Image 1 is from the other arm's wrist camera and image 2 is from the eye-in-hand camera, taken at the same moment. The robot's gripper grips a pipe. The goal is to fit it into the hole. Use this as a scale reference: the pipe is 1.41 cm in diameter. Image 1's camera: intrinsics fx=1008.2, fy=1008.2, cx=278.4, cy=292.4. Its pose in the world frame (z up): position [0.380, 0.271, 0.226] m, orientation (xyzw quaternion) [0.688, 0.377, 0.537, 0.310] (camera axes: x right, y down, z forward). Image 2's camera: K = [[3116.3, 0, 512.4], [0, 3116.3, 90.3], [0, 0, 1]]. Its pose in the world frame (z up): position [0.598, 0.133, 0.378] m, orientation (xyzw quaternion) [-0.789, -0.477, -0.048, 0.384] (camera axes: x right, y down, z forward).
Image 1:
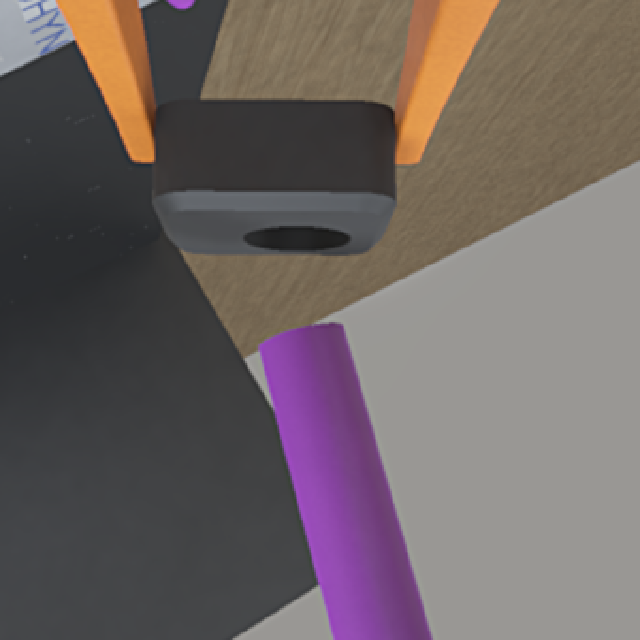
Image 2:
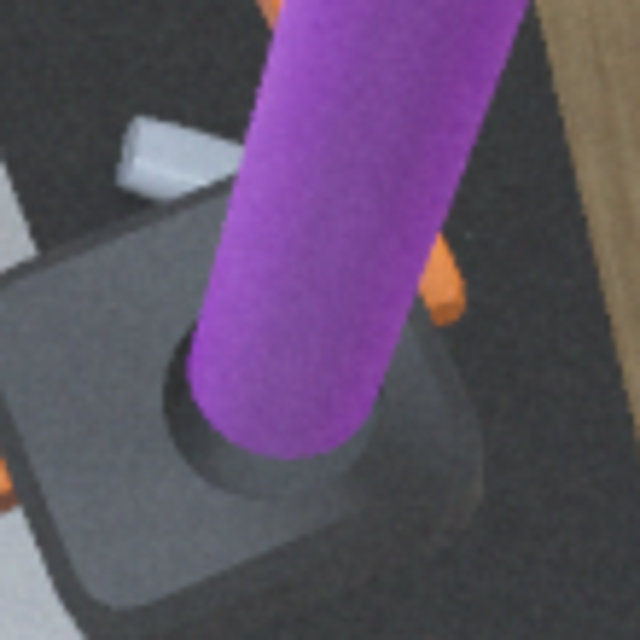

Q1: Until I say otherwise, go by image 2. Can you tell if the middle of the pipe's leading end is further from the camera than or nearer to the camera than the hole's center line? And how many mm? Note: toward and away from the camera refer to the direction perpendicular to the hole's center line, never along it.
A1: Nearer, 2.8 mm
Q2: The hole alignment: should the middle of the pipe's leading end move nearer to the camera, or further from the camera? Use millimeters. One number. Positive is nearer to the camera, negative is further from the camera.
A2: -2.8
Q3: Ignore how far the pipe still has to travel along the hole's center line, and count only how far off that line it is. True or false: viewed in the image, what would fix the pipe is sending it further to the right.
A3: False
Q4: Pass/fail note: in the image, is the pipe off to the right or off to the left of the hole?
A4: Off to the right
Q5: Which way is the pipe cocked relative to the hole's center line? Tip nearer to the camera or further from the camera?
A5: Nearer
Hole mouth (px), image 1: [296, 239]
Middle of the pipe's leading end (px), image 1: [301, 337]
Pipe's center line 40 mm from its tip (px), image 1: [369, 590]
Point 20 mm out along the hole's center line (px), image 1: [296, 364]
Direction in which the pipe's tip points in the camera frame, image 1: [-0.25, -0.93, 0.27]
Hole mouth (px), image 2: [271, 394]
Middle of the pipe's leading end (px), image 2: [284, 371]
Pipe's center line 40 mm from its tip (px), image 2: [372, 96]
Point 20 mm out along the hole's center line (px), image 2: [254, 323]
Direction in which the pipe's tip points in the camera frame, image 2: [-0.20, 0.51, 0.83]
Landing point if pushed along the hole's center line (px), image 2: [295, 423]
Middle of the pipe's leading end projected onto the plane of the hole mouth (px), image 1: [301, 243]
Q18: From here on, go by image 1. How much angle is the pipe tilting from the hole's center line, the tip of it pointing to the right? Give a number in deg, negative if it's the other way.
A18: -14.9
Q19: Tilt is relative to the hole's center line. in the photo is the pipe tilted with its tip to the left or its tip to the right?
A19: left
